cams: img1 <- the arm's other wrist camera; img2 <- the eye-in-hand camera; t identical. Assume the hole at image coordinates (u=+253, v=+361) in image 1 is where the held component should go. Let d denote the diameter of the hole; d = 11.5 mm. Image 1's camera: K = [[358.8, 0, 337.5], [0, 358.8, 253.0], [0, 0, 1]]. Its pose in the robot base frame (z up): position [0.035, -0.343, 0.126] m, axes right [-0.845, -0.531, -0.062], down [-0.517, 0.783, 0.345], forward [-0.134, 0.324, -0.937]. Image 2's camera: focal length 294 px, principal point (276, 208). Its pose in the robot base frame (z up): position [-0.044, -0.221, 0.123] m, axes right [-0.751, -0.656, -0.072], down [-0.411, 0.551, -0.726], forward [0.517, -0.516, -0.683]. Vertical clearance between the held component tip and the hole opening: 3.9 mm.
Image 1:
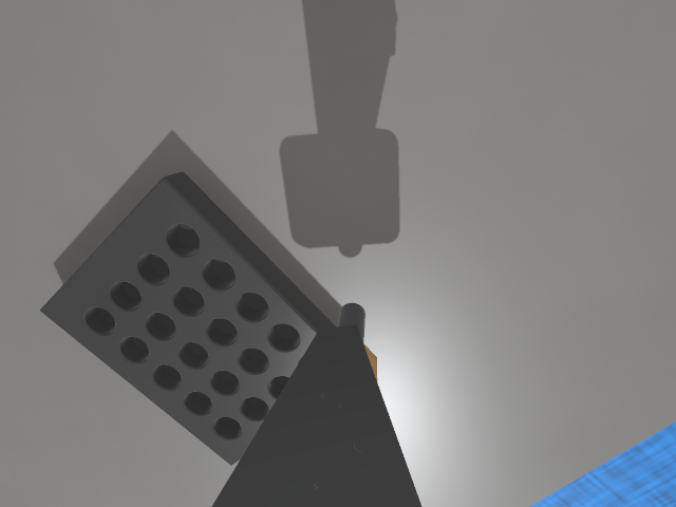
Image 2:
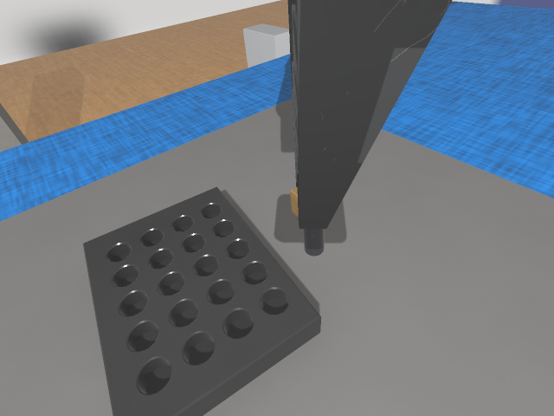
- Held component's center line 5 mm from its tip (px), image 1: (351, 322)
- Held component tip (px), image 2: (314, 248)
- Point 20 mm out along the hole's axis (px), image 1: (235, 399)
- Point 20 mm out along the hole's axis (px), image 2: (210, 263)
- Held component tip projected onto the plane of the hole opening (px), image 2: (314, 253)
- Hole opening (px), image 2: (220, 291)
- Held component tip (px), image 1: (352, 314)
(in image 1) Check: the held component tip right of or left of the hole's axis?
Right
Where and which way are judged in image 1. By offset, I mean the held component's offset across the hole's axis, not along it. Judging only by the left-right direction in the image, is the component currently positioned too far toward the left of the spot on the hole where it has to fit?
No
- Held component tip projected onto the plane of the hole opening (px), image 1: (352, 308)
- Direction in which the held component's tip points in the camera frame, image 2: [0.11, 0.72, 0.68]
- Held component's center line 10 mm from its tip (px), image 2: (313, 233)
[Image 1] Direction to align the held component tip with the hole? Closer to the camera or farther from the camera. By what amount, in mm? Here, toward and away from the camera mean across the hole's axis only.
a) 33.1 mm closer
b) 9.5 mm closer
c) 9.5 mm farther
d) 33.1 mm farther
d
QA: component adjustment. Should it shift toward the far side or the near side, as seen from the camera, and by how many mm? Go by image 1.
Far side, 33.1 mm
